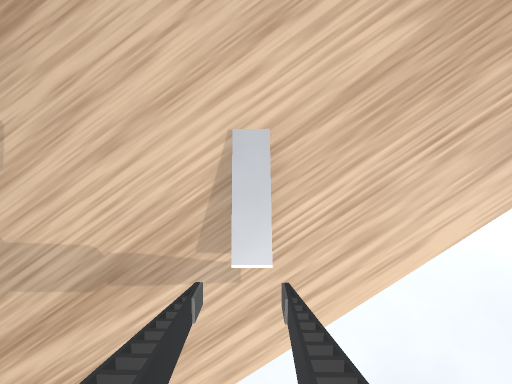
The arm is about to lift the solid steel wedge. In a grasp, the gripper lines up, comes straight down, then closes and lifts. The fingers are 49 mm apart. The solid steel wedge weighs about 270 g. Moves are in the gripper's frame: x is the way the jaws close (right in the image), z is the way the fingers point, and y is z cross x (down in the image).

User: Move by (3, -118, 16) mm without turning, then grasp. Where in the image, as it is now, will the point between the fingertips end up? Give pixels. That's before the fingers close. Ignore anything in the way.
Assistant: (248, 107)

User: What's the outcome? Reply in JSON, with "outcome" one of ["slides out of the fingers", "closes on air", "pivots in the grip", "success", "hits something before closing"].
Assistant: {"outcome": "closes on air"}

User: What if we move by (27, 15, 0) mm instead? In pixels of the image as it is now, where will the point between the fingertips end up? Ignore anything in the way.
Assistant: (284, 315)

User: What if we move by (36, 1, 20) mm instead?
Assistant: (294, 280)

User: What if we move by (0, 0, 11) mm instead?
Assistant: (243, 284)

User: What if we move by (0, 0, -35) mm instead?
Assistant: (236, 332)
